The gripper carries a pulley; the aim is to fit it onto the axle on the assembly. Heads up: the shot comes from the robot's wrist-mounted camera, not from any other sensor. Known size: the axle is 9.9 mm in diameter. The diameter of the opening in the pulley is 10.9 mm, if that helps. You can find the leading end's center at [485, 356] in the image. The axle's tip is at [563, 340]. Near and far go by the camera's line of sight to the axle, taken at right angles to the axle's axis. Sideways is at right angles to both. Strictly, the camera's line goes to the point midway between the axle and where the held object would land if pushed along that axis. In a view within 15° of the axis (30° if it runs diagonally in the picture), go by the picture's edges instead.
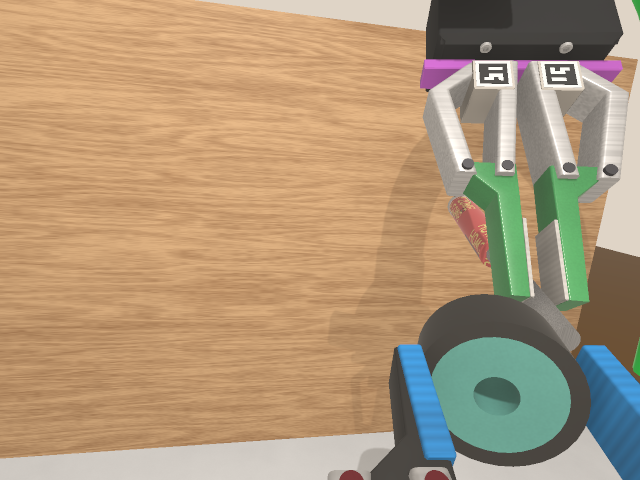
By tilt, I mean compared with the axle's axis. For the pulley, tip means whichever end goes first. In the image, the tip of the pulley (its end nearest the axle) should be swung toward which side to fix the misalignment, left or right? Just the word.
left
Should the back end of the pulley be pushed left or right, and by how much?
Right, 2°
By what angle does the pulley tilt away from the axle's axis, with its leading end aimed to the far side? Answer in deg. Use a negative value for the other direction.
+14
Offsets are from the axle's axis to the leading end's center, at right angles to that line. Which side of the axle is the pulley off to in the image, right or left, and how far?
Left, 22.2 mm
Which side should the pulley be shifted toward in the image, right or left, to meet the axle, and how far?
Right, 22.2 mm
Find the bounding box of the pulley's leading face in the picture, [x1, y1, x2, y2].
[417, 293, 562, 415]
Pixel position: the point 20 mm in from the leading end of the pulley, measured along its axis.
[496, 395]
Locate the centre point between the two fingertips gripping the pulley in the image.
[493, 366]
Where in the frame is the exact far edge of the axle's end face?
[569, 351]
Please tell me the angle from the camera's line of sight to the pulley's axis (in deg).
29°
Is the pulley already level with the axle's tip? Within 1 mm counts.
no
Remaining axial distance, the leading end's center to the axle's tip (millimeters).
9.6 mm
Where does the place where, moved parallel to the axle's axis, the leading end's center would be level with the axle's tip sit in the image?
[477, 336]
